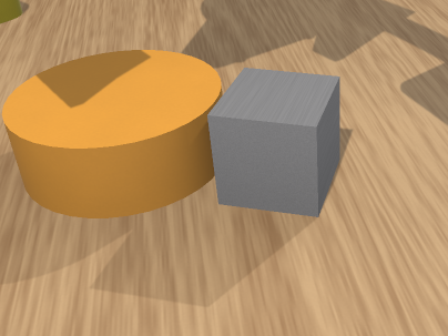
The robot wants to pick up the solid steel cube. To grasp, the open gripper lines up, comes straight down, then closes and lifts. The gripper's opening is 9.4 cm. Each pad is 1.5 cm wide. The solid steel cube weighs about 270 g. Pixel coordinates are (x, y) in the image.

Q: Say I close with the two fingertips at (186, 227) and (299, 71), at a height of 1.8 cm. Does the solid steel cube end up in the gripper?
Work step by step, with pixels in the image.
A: Way in: clear.
The fingers overlap it by 1.5 cm from their tips.
Width at the pads: 3.2 cm
Once gripped, the pads press on it head-on.
Weight: about 270 g
Center of mass: (279, 139), 0.9 cm horizontally from the middle of where it's gripped
The pads can hold that.
Answer: Yes.
